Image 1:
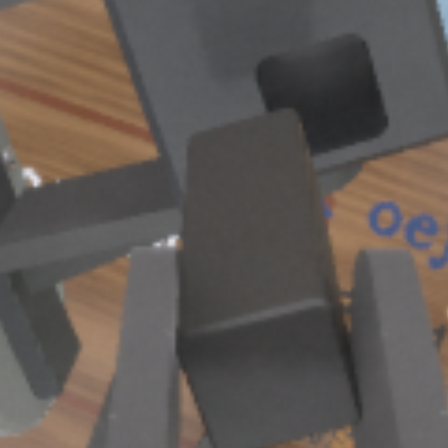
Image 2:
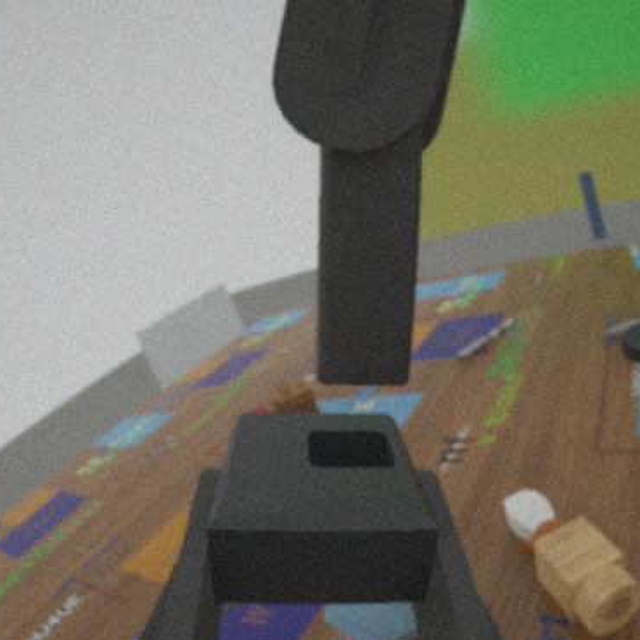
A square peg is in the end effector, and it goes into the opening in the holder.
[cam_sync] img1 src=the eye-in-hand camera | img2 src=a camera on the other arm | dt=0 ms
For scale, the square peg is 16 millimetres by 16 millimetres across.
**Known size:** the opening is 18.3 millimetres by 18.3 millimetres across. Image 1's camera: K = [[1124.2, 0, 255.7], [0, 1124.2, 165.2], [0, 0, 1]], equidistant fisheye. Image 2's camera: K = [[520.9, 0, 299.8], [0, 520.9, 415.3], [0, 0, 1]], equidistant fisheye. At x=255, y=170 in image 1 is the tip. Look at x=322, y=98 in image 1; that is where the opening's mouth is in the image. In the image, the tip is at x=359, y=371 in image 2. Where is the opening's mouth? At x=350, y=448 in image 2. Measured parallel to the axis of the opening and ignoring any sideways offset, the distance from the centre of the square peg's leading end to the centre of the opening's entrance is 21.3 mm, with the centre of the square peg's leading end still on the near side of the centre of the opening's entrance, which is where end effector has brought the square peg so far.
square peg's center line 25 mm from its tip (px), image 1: x=261, y=252
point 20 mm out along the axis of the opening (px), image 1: x=334, y=146
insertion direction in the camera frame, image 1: [-0.03, -0.40, 0.92]
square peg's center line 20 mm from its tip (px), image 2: x=364, y=262
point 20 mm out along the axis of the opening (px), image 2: x=354, y=360
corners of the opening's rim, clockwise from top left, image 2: x=307, y=430, x=384, y=430, x=398, y=468, x=309, y=467
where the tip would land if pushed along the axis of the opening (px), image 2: x=353, y=473
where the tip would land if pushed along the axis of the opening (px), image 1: x=251, y=116

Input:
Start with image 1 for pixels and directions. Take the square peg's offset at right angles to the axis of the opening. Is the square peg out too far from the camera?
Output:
Yes

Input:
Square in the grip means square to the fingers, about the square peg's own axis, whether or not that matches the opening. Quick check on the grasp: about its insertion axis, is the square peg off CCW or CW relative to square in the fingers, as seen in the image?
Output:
CCW

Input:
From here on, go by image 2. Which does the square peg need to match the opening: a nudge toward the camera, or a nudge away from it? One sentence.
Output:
It needs a nudge away from the camera.

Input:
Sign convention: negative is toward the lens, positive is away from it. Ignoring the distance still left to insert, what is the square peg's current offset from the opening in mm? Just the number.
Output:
-11.5
